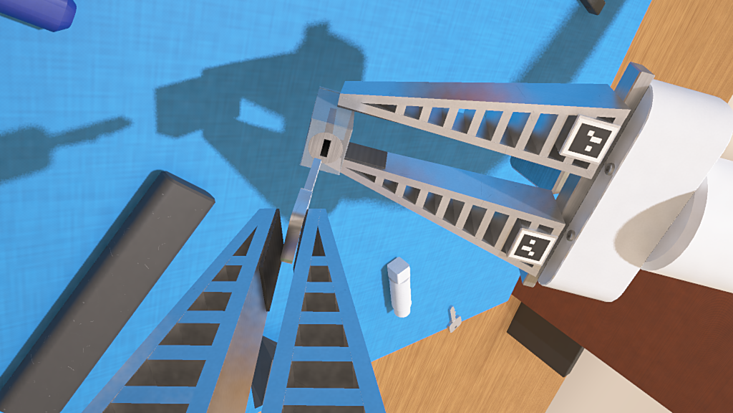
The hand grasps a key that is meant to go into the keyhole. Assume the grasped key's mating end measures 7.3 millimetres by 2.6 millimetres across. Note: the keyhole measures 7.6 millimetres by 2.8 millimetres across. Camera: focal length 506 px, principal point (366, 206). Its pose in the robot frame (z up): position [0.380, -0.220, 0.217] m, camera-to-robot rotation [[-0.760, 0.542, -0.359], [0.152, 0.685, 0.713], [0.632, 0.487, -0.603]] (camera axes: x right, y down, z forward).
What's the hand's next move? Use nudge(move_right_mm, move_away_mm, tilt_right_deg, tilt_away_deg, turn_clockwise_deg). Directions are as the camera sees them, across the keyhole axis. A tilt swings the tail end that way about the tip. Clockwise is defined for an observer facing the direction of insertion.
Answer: nudge(2.0, 0.4, 3, 0, 0)

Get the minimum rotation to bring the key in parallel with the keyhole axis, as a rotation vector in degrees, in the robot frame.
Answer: [-1, -3, 0]

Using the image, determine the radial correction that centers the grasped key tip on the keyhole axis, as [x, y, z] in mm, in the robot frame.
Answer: [-1.2, 1.1, 1.2]

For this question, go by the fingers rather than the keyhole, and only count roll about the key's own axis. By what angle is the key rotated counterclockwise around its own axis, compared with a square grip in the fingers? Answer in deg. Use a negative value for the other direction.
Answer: -16

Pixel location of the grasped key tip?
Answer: (317, 163)

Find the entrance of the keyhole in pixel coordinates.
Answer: (325, 148)

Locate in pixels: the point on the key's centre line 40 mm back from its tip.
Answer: (296, 227)

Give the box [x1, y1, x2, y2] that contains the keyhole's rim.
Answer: [319, 138, 331, 157]

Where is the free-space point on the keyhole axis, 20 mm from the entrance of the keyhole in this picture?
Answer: (320, 174)

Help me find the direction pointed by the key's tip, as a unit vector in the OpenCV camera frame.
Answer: [0.07, -0.54, 0.84]

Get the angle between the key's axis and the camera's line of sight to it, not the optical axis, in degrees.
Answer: 30 degrees

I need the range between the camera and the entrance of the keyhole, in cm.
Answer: 19.6 cm

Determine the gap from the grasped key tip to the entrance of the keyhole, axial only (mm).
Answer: 13.5 mm

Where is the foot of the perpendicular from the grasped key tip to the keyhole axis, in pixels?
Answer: (322, 165)

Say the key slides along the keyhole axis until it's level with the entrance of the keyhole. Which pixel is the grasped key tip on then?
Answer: (320, 146)
